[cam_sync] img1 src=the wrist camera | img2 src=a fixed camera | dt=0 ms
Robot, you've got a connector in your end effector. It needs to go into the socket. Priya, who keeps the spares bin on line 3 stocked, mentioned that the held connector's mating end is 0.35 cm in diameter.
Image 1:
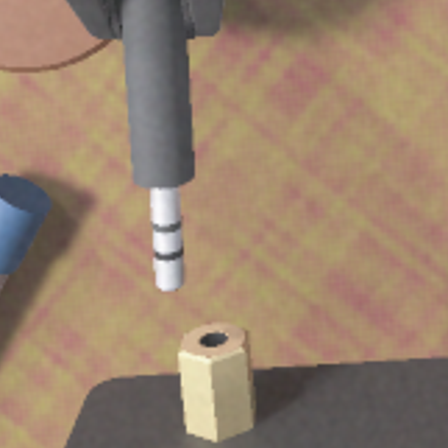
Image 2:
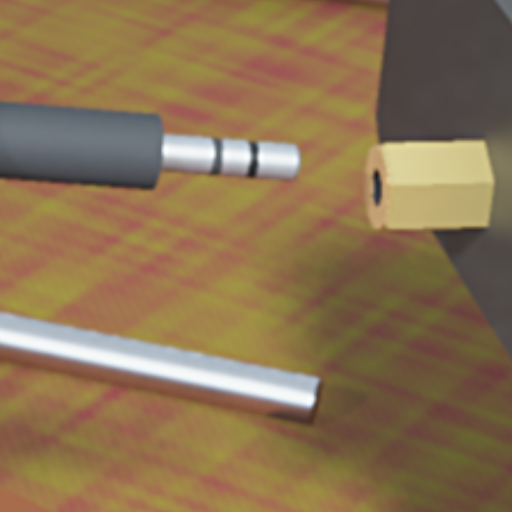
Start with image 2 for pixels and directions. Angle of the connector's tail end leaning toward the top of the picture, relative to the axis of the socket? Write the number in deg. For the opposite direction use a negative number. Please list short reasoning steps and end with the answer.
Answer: Tip at [297, 163]
20 mm back along its center line: [92, 147]
If it were straight, that would be at [92, 168]
The difference has a component of 21.2 px toward the top of the picture
At about 10.59 px/mm, that's 21.2 / 10.59 = 2.0 mm
Its tail end leans asin(2.0 / 20) = 6° that way, so its tip points toward the bottom of the picture
Final answer: 6
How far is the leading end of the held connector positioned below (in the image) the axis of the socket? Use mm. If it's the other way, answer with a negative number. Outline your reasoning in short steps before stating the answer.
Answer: Tip at [297, 163], socket at [377, 187]
Gap along the axis ≈ 9.5 mm
Pushed straight in, it lands at [392, 161]
Its miss has a component of 26.3 px toward the top of the picture
Scale that way ≈ 10.28 px/mm
Offset = 26.3 / 10.28 = 2.6 mm
Final answer: -2.6
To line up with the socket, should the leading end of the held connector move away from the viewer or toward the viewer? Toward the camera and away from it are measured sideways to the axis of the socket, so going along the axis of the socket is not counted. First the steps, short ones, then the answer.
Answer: Image 2: tip at [297, 163], socket at [377, 187]
Image 1: tip at [171, 286], socket at [213, 339]
Let g be the gap along the axis, d the offset away from image 2's camera, and s the offset downward in image 2
s ≈ -2.6 mm
In image 2 it looks 7.5 mm out along the axis: 0.96 g + 0.29 d = 7.5
In image 1 it looks -4.4 mm across the axis (right is positive): 0.95 d - 0.3 s = -4.4
Solving: g = 9.5 mm, d = -5.5 mm
Final answer: away
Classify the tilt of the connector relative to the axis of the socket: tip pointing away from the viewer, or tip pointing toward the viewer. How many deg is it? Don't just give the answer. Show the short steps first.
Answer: Tip at [297, 163]
20 mm back along its center line: [92, 147]
If it were straight, that would be at [92, 168]
The difference has a component of 0.6 px away from the viewer
At about 2.32 px/mm, that's 0.6 / 2.32 = 0.3 mm
Its tail end leans asin(0.3 / 20) = 1° that way, so its tip points toward the viewer
Final answer: 1° toward
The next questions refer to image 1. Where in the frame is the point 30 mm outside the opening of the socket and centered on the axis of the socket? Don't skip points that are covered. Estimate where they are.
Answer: [189, 105]
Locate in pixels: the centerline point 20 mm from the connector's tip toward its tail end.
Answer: [160, 127]
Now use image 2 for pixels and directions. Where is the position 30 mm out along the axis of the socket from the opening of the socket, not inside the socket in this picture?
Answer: [76, 195]
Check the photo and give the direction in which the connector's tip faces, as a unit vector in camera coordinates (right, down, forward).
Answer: [0.96, 0.08, 0.25]
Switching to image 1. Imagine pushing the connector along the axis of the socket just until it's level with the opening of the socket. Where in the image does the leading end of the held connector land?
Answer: [179, 362]
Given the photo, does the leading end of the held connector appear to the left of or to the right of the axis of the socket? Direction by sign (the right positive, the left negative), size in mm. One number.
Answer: -4.5
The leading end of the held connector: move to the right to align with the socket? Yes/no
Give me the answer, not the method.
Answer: yes
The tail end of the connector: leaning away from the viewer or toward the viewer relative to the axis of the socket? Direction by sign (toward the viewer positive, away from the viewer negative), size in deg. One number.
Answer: 5
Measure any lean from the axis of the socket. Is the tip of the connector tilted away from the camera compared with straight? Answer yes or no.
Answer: yes
